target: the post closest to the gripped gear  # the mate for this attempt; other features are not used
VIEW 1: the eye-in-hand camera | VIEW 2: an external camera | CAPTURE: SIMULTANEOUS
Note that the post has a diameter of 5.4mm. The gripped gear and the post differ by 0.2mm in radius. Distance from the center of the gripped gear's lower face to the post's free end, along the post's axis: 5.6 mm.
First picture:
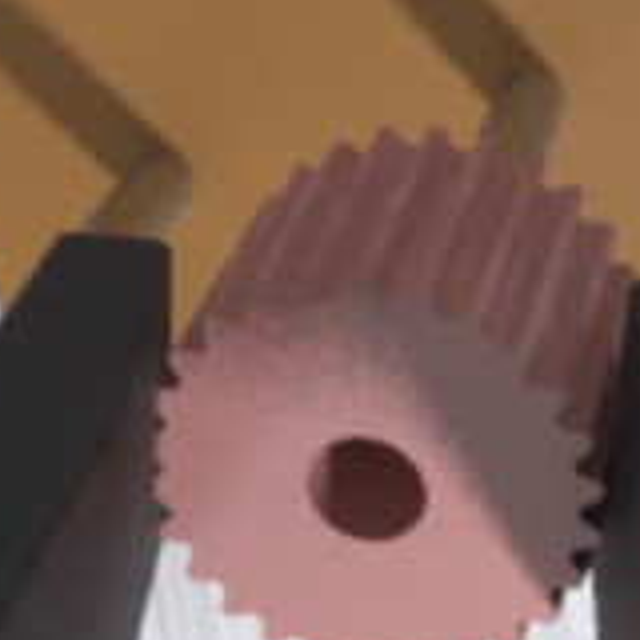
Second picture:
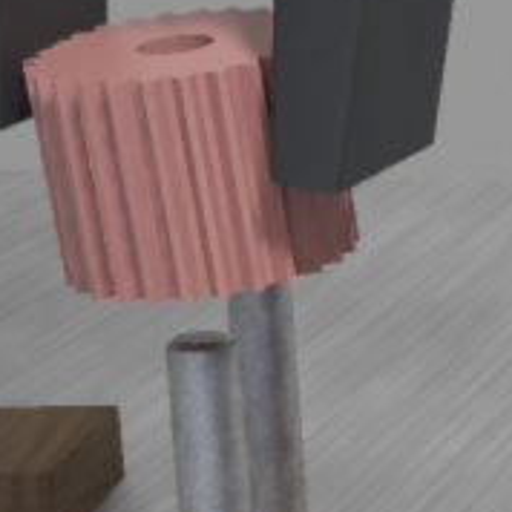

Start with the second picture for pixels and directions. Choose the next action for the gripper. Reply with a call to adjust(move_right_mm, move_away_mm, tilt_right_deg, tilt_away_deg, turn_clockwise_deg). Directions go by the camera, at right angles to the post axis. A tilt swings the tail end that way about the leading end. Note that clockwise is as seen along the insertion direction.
adjust(-1.5, -2.7, 5, 5, 0)
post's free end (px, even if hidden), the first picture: (446, 334)
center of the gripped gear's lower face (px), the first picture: (435, 320)
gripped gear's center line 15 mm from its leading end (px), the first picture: (375, 467)
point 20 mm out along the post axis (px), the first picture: (389, 489)
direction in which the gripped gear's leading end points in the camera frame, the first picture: [0.24, -0.55, 0.80]
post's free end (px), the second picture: (200, 337)
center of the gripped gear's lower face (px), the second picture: (213, 258)
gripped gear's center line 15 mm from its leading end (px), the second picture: (179, 70)
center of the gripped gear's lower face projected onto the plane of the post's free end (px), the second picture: (219, 328)
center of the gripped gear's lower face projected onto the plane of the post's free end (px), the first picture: (450, 283)
